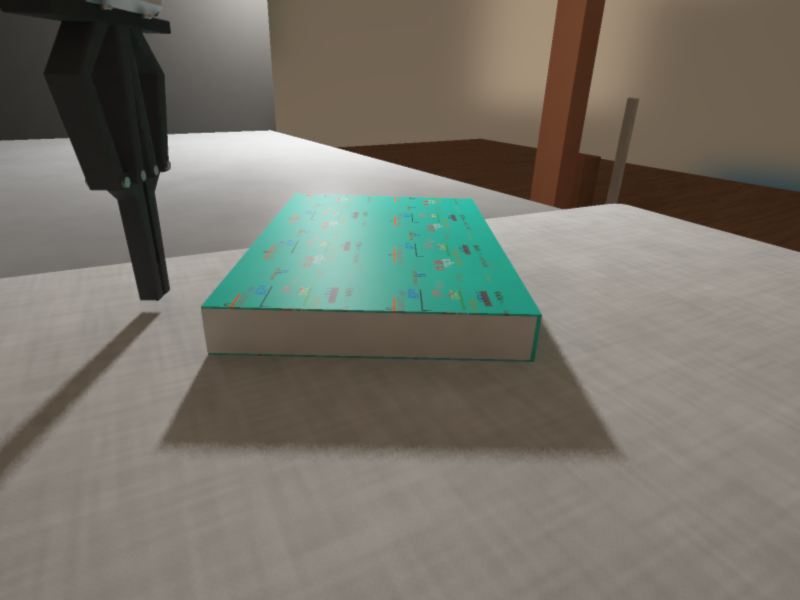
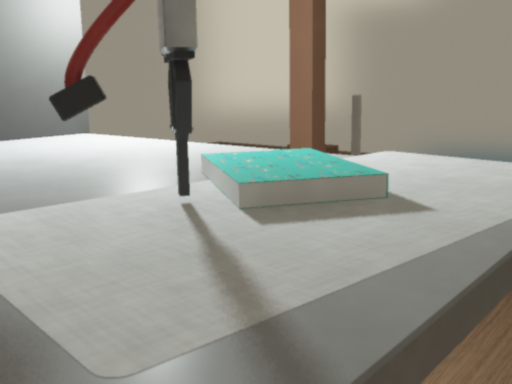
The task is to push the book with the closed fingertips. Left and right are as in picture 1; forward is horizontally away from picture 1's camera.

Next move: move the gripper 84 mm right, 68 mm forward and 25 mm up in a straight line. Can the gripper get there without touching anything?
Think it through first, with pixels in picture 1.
Path of the gripper's tip: [155, 294] to [331, 217]
Height above the table: 7 mm to 32 mm
After 50 mm, a finger hits the book at [250, 257].
Answer: No
